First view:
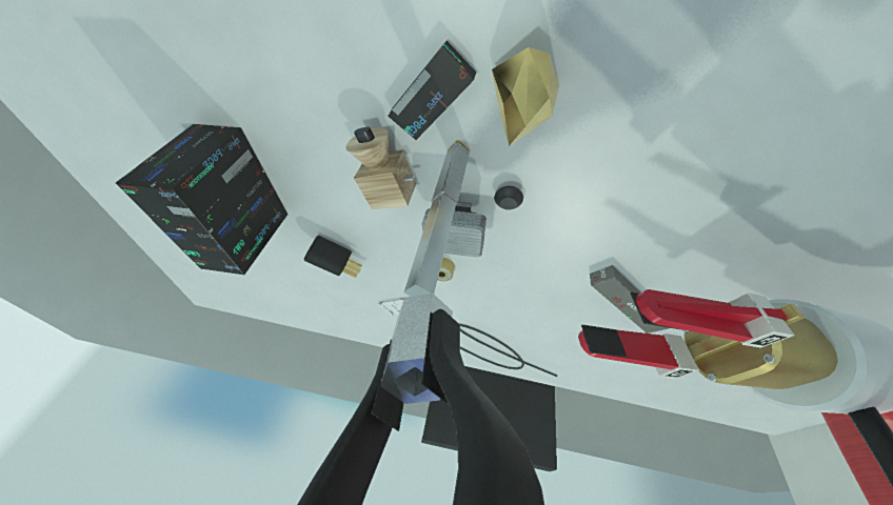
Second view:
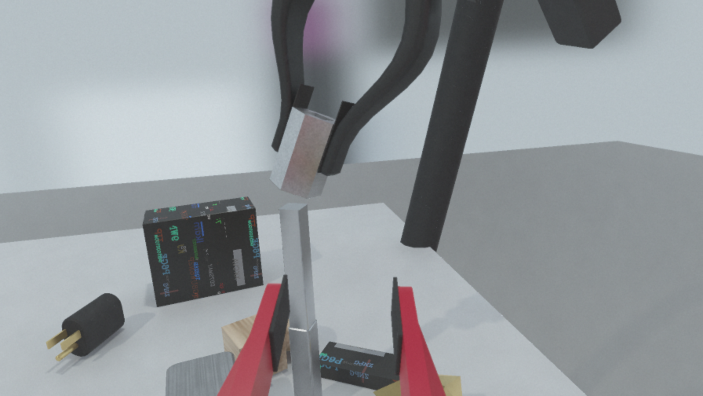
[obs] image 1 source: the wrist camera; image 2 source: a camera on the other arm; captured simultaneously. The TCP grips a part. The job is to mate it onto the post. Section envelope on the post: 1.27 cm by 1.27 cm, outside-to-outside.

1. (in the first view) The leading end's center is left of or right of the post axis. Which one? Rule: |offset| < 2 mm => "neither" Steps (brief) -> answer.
Leading end at [424, 314], post at [418, 293]
Gap along the axis ≈ 12.4 mm
Pushed straight on, it lands at [429, 294]
Its miss has a component of 10.9 px right
Scale that way ≈ 1.83 px/mm
Offset = 10.9 / 1.83 = 6.0 mm
=> right

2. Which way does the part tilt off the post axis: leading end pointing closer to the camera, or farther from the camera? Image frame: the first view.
farther

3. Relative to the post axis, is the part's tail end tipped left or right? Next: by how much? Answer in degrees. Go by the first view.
4° right

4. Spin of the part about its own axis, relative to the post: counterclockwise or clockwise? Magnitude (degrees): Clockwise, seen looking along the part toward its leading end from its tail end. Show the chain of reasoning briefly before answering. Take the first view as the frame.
Across its leading end, its midline runs from [405, 298] to [442, 330]
Matched to the post, that would run from [403, 300] to [445, 328]
So it's rolled about 8° clockwise
=> 8° clockwise

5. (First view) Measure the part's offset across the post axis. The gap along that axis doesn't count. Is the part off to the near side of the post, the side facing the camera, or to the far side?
near

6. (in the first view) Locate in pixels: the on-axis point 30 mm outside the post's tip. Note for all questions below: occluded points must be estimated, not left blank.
[404, 344]

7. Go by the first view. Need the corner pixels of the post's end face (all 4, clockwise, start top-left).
[403, 292], [415, 284], [434, 295], [421, 302]

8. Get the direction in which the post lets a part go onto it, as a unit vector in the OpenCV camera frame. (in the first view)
[0.17, -0.75, 0.64]

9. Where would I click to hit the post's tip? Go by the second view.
[293, 206]

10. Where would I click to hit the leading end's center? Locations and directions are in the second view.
[295, 188]

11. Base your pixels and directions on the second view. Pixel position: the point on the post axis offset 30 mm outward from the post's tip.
[289, 155]

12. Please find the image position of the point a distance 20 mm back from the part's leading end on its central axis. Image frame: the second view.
[306, 154]

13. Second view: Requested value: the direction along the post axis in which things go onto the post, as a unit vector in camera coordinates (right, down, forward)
[0.04, 0.96, 0.26]

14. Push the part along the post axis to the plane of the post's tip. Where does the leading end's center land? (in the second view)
[296, 209]
